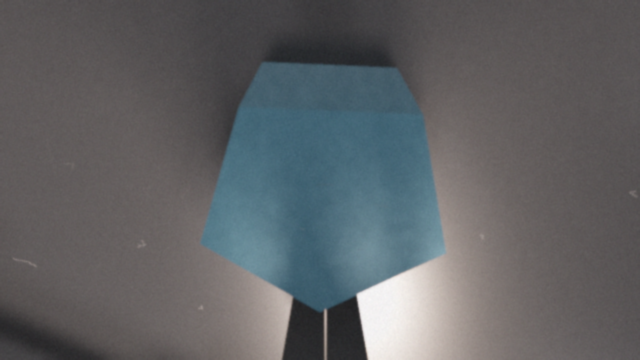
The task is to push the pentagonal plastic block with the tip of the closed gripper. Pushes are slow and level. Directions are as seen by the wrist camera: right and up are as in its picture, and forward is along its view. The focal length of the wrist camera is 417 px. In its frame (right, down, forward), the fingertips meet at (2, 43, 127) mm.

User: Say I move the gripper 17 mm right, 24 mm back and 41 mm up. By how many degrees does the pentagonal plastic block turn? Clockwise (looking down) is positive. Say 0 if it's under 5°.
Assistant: -31

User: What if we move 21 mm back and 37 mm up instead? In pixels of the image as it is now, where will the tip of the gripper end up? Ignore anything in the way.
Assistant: (326, 204)
